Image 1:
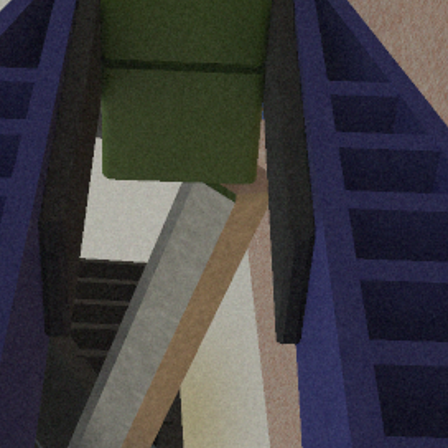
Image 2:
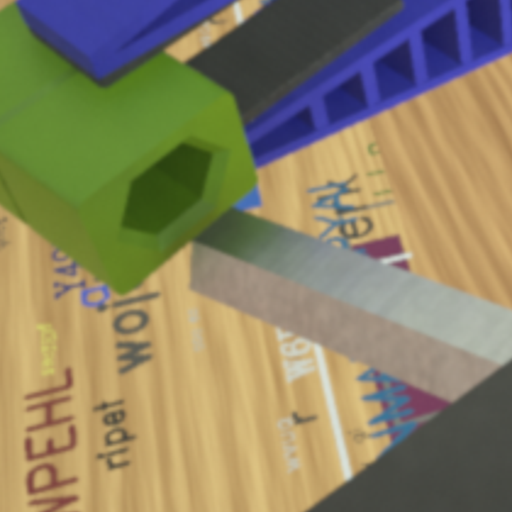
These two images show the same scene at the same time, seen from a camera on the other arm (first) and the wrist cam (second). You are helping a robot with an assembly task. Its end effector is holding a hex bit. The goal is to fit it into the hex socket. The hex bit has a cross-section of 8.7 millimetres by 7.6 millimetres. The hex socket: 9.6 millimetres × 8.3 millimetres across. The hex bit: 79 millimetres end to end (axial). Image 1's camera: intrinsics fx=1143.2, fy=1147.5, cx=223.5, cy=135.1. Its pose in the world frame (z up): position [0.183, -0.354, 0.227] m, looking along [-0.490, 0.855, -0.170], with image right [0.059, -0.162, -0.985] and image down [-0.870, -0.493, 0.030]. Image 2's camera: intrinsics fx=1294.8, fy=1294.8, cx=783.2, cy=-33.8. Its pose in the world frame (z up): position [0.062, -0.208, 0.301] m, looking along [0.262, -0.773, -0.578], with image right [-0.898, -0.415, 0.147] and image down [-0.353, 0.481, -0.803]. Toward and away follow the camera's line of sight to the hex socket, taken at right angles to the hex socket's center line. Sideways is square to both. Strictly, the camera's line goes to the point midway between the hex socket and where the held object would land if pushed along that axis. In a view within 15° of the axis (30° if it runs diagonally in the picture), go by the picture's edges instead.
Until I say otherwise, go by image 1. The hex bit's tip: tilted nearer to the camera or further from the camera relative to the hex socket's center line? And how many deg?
4 deg further
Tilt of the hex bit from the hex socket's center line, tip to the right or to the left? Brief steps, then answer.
Tip at [234, 171]
30 mm back along its center line: [135, 387]
If it were straight, that would be at [218, 386]
The difference has a component of 82.5 px to the left
At about 9.14 px/mm, that's 82.5 / 9.14 = 9.0 mm
Its tail end leans asin(9.0 / 30) = 17° that way, so its tip points to the right
Final answer: right
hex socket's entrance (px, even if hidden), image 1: [181, 131]
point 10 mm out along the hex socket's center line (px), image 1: [178, 214]
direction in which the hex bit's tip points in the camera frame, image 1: [0.35, -0.79, -0.50]
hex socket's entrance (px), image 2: [175, 194]
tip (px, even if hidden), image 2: [225, 252]
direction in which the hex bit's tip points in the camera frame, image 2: [-0.86, -0.15, 0.49]
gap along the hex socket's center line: 4.3 mm
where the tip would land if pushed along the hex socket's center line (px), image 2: [191, 228]
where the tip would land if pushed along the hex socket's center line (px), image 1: [237, 134]
